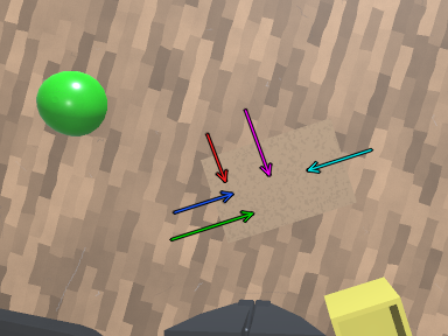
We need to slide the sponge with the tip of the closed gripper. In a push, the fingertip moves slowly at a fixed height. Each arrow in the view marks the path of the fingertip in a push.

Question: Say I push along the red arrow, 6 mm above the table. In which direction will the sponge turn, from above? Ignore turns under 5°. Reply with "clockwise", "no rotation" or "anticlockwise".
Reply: anticlockwise
